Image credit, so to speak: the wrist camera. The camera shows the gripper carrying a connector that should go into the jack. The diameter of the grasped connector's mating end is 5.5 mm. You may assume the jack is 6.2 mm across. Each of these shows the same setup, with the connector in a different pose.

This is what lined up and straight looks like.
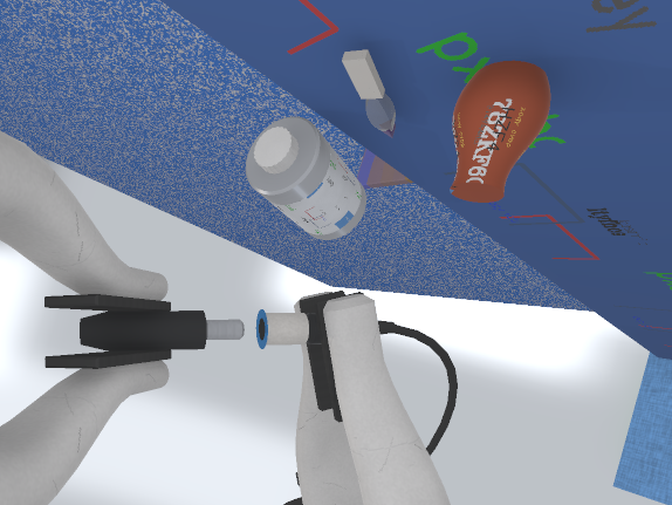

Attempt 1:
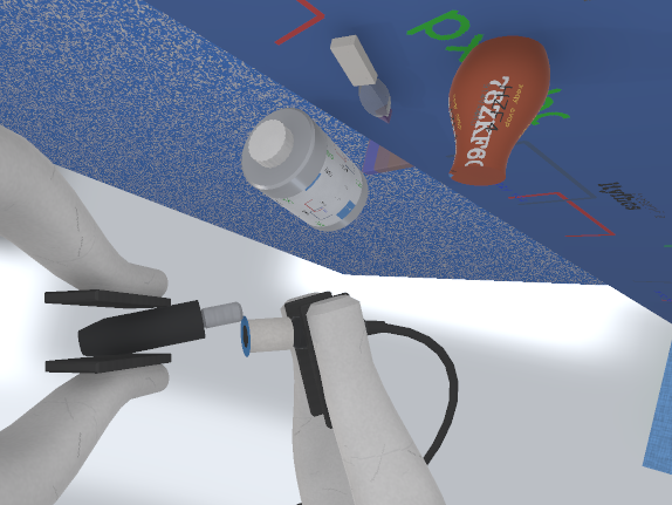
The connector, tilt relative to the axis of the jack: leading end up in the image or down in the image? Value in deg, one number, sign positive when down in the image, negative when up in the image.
-8
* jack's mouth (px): [245, 336]
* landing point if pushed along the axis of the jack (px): [243, 310]

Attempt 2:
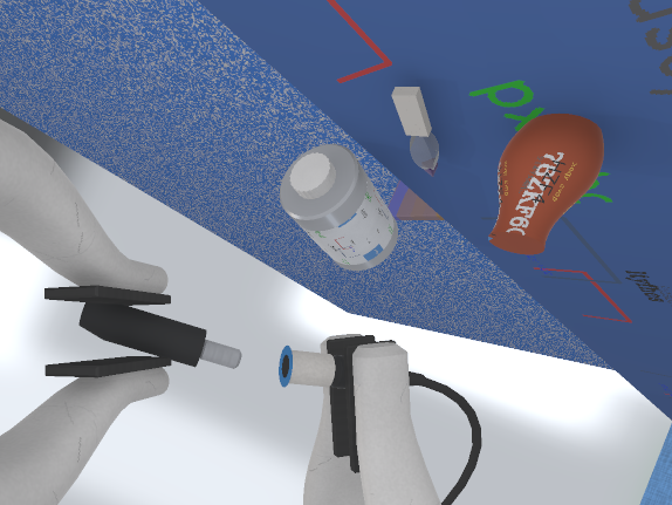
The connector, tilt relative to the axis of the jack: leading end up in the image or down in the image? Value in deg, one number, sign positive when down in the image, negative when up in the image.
11
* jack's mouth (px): [285, 366]
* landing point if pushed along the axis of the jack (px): [280, 364]

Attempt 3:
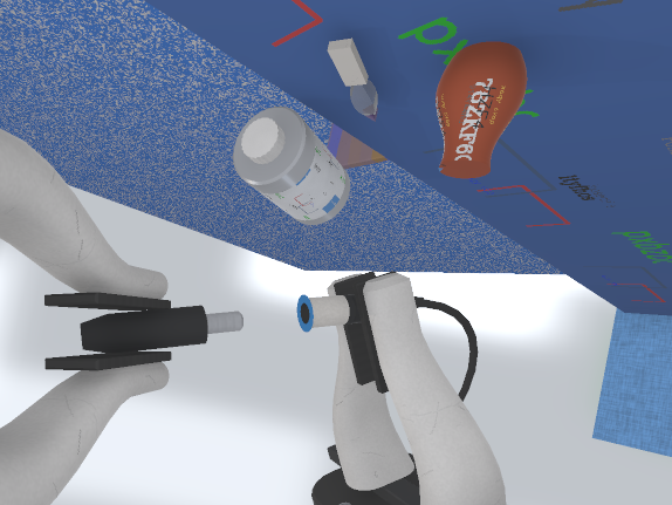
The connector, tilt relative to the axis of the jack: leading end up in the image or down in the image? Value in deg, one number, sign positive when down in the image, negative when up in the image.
0
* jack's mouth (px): [305, 313]
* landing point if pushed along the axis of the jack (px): [311, 313]

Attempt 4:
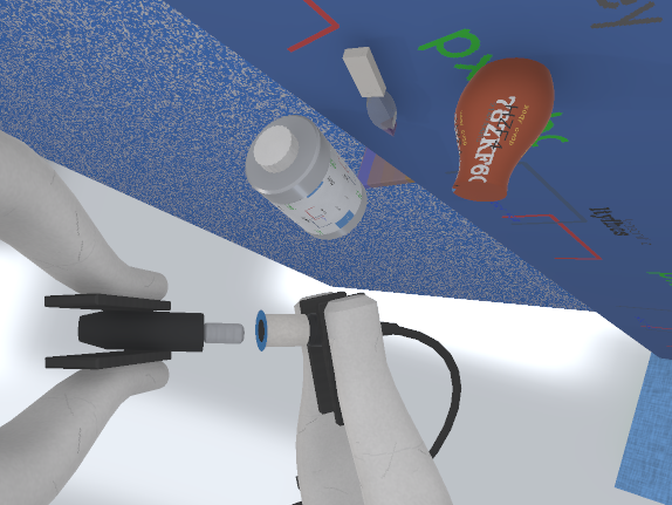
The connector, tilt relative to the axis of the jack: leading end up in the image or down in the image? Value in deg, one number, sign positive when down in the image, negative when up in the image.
3
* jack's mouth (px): [261, 330]
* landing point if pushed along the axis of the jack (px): [260, 333]
